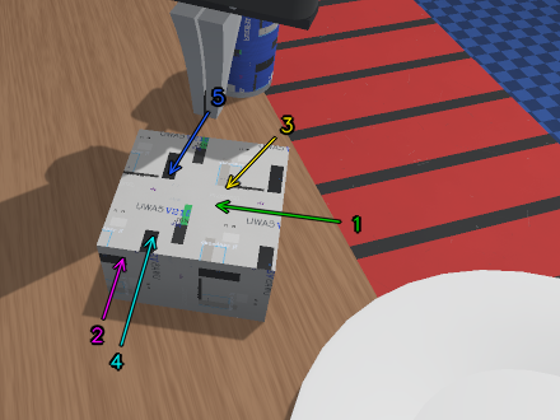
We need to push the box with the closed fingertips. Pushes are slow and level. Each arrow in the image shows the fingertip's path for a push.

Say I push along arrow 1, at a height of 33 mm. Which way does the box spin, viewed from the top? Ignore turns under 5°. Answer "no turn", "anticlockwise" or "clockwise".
anticlockwise
